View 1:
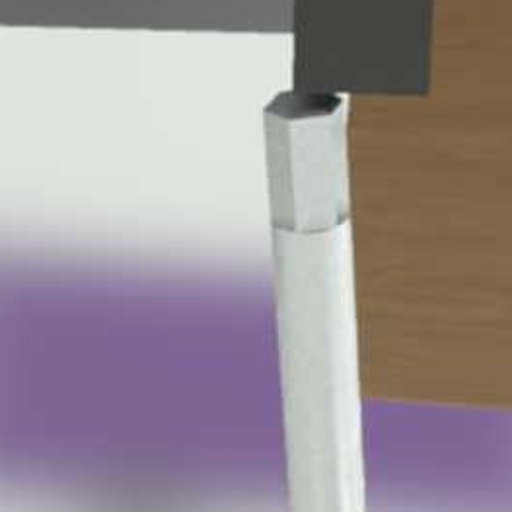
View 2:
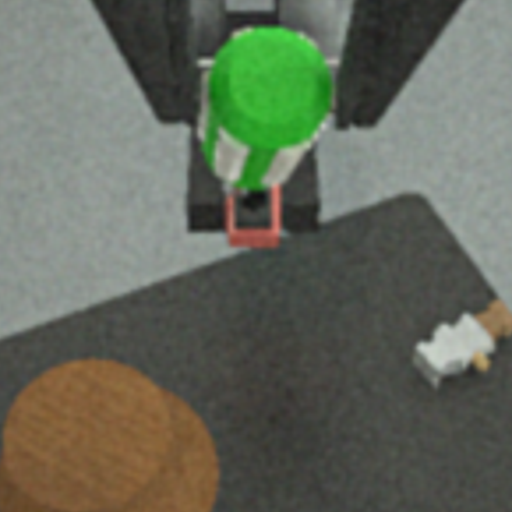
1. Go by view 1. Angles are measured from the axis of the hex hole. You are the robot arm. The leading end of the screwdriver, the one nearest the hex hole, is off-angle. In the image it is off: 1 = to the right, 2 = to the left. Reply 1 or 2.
2

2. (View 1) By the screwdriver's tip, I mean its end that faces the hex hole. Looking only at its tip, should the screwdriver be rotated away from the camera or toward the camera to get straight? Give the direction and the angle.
Away from the camera, 8°

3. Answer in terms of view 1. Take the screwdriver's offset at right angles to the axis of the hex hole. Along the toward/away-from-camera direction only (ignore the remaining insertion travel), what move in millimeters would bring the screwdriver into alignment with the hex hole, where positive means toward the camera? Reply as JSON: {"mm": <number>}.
{"mm": -2.7}

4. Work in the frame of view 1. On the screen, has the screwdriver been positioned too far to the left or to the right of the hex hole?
It has been positioned too far to the left.

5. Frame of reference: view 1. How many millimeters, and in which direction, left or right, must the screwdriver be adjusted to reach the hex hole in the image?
4.6 mm, right

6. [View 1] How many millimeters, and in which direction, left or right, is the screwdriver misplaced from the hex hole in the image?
4.6 mm, left
